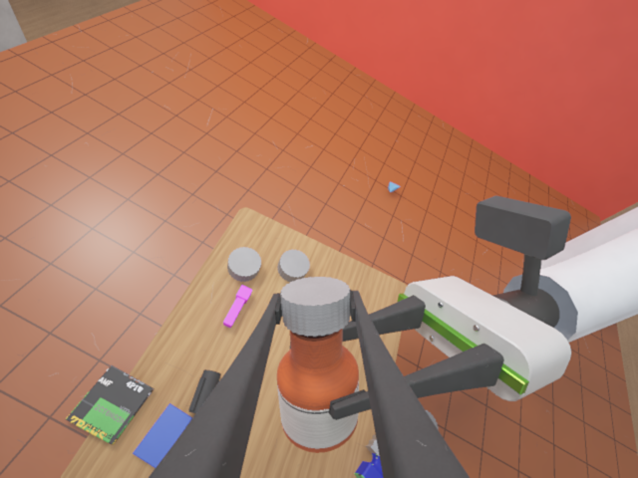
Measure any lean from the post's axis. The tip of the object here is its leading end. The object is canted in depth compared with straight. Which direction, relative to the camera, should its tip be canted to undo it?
Away from the camera
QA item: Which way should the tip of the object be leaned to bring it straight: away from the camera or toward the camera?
The tip should be leaned 7° away from the camera.
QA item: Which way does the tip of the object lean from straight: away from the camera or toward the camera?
The tip leans 7° toward the camera.
